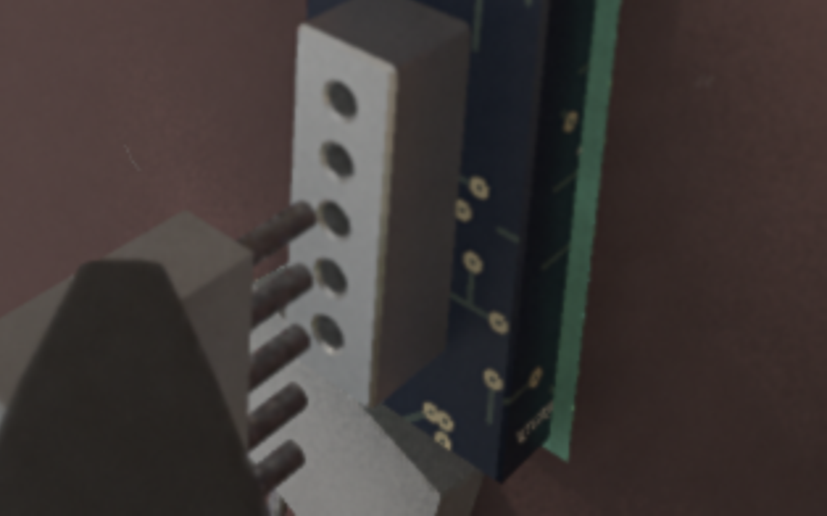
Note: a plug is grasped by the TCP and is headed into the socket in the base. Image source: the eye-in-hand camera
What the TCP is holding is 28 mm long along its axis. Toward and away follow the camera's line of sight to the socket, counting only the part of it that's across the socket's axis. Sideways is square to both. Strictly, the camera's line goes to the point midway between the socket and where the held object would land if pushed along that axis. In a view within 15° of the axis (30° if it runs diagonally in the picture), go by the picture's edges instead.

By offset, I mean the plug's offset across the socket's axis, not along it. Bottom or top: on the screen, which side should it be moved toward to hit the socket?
top

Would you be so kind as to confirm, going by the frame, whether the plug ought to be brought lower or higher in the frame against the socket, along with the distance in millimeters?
Higher, 5.2 mm
